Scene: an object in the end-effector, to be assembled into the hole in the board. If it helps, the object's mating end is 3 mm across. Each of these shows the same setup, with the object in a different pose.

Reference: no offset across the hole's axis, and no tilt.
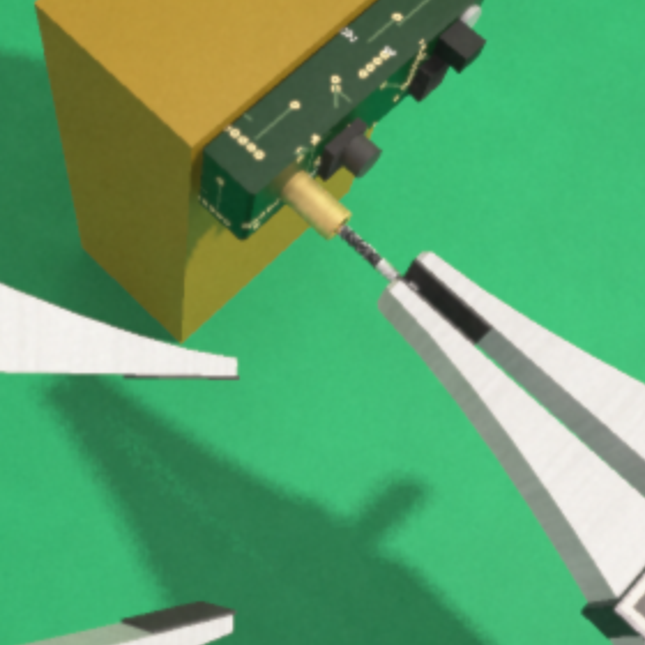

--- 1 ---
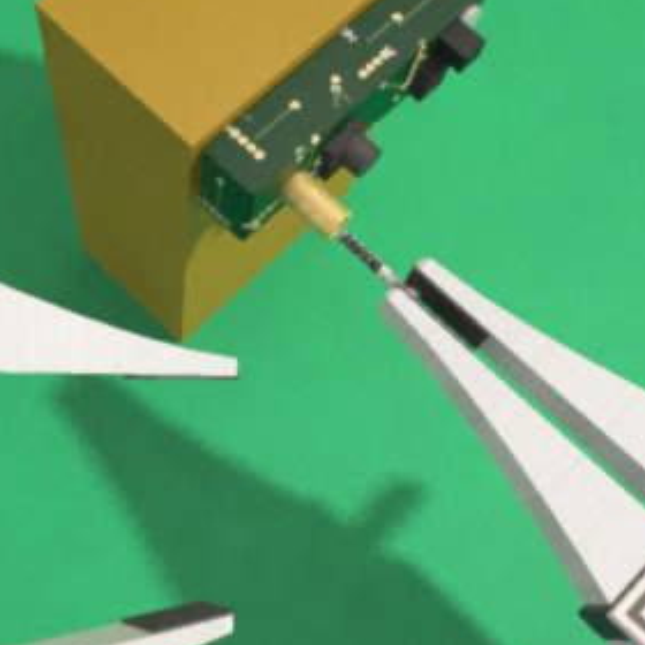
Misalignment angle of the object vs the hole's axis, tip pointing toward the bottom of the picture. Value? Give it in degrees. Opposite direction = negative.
0

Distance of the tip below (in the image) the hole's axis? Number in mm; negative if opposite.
0.8

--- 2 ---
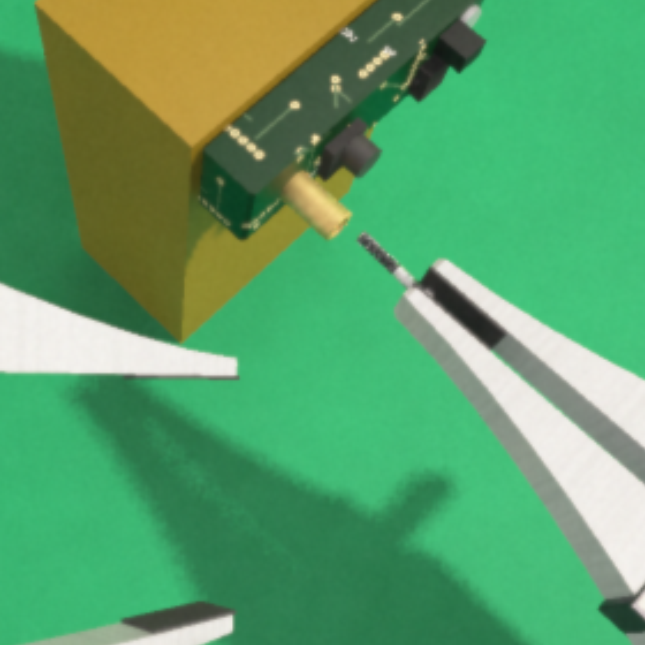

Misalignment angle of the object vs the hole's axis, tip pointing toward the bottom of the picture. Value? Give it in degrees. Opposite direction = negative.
-2

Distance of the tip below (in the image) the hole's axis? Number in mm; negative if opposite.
-1.7

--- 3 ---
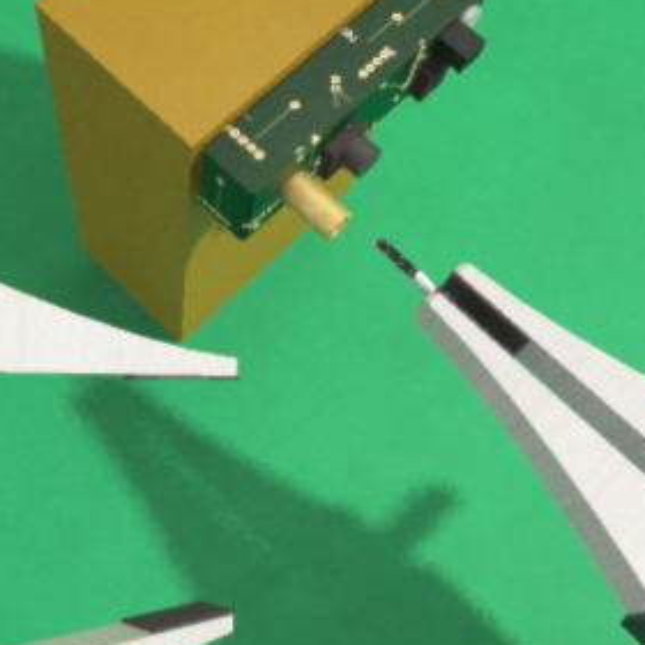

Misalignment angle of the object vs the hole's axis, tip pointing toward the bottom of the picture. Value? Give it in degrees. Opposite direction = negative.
-1

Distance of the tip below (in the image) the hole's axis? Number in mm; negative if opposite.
-3.3

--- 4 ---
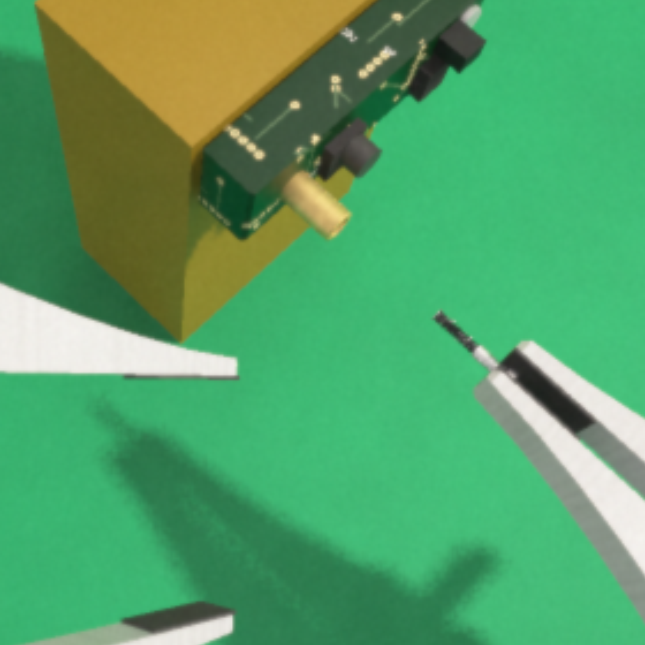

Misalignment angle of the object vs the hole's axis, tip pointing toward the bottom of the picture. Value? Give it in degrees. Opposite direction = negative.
0

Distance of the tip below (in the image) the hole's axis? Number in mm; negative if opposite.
-0.1

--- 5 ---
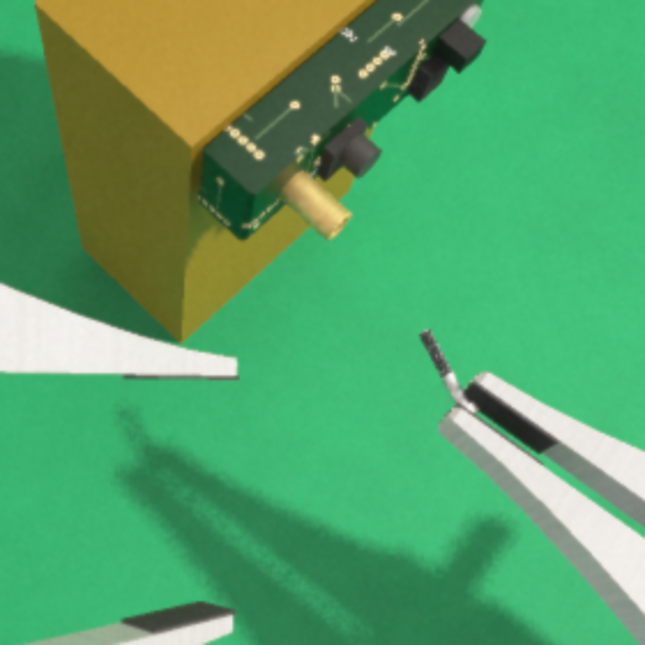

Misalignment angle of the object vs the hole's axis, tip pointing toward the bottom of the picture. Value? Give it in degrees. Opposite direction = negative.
-19

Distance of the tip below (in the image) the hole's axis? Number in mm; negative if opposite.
4.2

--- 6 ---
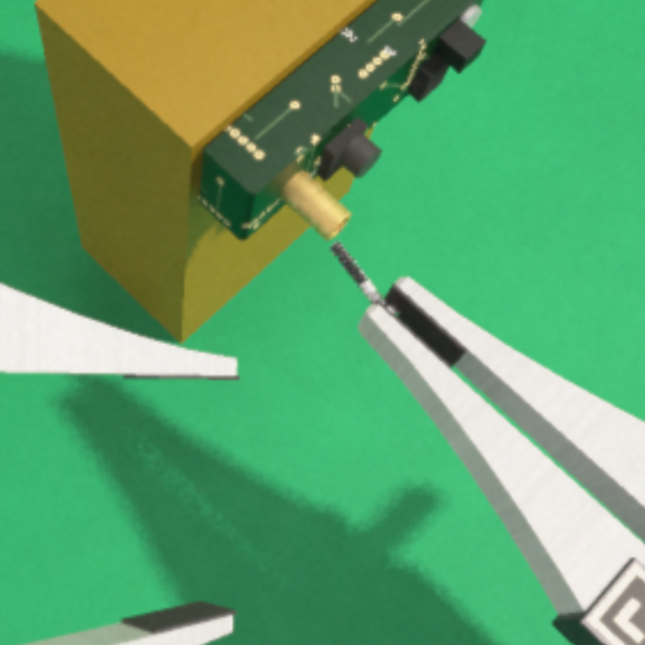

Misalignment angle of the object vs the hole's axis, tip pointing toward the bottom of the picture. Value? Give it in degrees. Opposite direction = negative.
-10

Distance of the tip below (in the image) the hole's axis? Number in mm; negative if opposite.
3.4

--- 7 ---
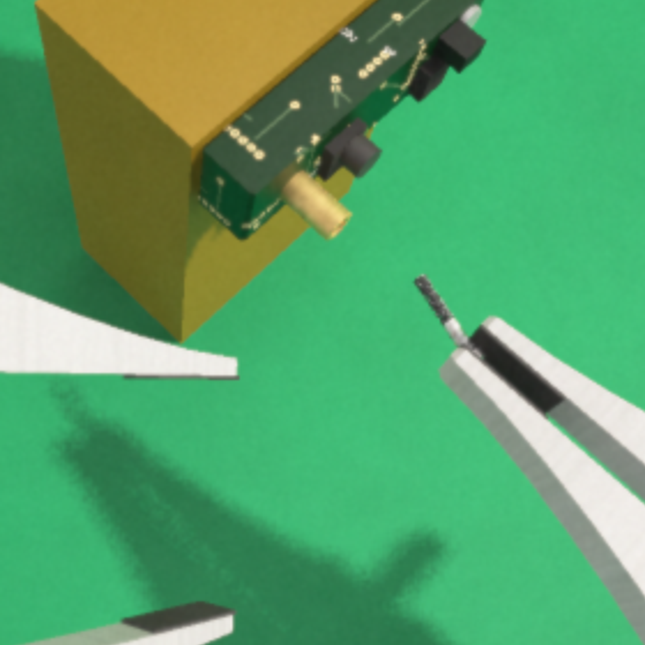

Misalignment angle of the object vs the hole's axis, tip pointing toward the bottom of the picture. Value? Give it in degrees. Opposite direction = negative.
-13

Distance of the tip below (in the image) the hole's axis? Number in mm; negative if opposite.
-3.1
